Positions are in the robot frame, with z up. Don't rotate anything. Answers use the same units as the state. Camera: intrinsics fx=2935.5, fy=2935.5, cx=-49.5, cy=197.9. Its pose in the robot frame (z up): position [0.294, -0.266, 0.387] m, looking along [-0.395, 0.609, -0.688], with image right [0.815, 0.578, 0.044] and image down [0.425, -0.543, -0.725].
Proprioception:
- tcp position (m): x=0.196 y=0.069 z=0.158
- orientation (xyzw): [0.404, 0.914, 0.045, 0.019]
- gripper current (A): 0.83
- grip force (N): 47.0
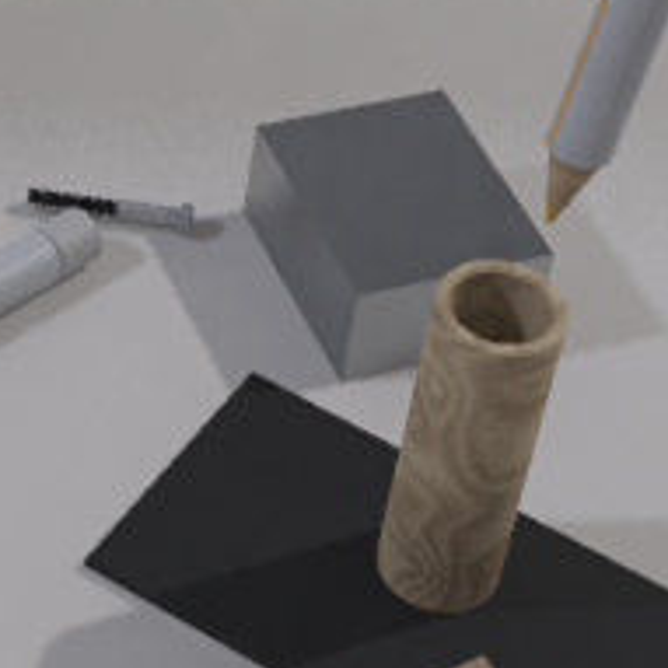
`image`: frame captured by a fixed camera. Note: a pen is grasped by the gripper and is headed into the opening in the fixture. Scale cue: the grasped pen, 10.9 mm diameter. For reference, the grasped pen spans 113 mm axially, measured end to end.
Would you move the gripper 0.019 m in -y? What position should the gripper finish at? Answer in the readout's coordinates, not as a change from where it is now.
x=0.196 y=0.050 z=0.158
